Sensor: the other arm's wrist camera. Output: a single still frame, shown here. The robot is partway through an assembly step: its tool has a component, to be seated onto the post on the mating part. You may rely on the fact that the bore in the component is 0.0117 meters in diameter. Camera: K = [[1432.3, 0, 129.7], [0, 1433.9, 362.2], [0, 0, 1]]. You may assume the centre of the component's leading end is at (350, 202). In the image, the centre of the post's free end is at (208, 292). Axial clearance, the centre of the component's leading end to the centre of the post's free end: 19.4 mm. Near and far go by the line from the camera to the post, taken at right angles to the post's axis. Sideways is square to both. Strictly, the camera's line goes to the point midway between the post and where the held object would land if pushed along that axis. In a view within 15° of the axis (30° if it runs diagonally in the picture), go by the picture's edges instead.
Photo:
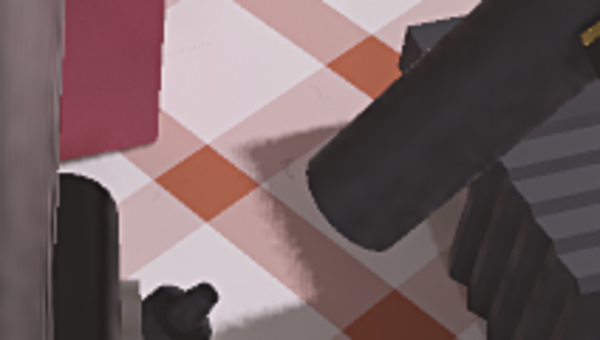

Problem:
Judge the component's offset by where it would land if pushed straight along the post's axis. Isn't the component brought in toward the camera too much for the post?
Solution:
No
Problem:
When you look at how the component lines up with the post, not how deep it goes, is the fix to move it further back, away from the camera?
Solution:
No
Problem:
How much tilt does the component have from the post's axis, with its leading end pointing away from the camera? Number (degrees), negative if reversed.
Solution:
0
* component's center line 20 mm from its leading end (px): (464, 104)
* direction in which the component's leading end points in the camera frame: [-0.57, 0.51, 0.64]
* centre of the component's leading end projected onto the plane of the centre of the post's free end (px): (254, 286)
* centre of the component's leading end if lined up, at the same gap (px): (305, 206)
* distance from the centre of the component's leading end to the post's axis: 0.010 m
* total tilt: 0 degrees
